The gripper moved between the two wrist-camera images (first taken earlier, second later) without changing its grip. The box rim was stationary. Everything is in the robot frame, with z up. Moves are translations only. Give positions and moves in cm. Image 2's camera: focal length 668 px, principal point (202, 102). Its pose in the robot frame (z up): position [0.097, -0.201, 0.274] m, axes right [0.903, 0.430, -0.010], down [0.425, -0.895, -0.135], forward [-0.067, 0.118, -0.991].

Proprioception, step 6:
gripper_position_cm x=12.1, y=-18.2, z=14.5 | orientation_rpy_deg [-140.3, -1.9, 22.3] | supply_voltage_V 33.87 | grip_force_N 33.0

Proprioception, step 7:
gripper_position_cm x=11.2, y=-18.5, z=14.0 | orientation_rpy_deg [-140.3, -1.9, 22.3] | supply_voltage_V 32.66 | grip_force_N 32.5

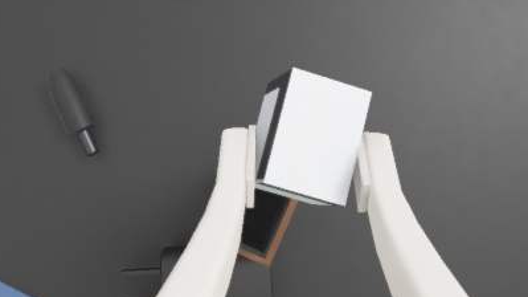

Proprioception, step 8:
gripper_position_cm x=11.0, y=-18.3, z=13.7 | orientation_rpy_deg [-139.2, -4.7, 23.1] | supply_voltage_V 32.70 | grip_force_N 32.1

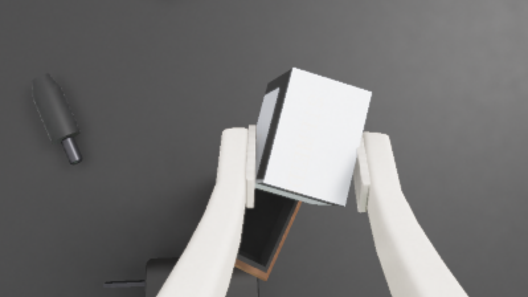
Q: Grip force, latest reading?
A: 32.1 N
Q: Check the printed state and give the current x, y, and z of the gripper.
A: x=11.0, y=-18.3, z=13.7
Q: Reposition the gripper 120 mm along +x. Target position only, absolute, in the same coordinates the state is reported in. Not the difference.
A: x=23.0, y=-18.3, z=13.7
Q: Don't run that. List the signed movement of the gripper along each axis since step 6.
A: x=-1.1, y=-0.1, z=-0.8
